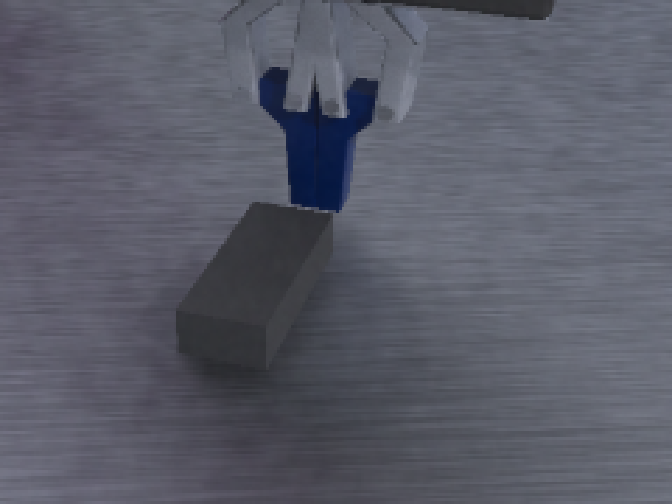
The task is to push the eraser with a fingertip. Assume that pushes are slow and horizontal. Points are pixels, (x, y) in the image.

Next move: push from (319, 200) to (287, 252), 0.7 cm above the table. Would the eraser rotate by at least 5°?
No.
